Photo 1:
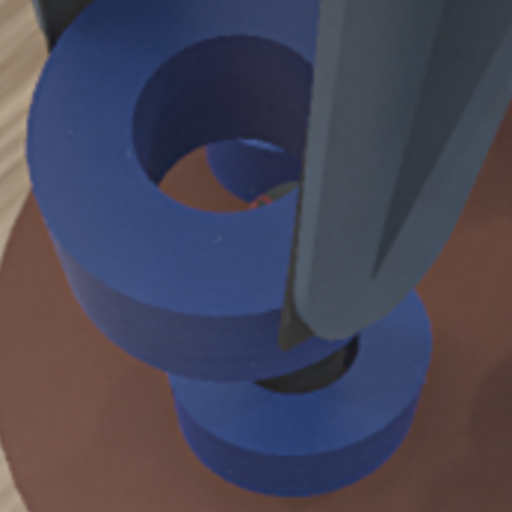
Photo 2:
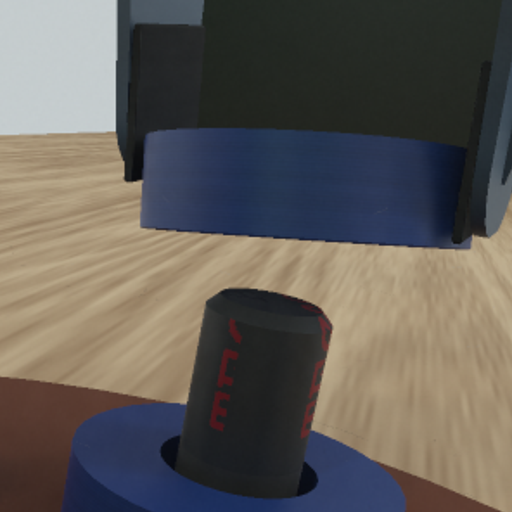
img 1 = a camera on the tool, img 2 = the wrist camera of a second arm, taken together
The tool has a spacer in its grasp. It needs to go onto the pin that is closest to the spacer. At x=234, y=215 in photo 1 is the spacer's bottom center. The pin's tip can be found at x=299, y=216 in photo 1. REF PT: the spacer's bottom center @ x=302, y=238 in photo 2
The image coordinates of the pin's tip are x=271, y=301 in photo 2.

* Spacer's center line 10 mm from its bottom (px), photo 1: x=232, y=156
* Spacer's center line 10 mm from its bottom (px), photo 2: x=306, y=177
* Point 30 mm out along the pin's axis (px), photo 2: x=311, y=107
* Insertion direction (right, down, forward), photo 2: [-0.18, 0.96, 0.23]
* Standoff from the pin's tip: 8.7 mm
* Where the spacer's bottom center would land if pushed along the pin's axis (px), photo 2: x=291, y=289
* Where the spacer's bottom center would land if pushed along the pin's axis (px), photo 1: x=238, y=265

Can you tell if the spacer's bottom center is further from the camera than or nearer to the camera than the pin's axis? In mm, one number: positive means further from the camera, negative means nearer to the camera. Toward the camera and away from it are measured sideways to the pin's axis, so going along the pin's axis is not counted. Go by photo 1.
-9.6

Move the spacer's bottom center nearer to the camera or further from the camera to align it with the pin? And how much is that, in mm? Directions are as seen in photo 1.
9.6 mm further

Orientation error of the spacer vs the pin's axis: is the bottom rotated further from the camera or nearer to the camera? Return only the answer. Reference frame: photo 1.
Further

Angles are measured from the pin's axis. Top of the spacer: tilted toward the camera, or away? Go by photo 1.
Toward

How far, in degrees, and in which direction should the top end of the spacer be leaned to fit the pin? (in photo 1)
2° to the left

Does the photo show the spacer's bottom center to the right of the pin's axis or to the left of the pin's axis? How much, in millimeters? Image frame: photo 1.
10.1 mm left

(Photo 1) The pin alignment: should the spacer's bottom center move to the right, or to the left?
Right

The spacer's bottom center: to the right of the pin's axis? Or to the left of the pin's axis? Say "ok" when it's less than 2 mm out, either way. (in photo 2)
Right
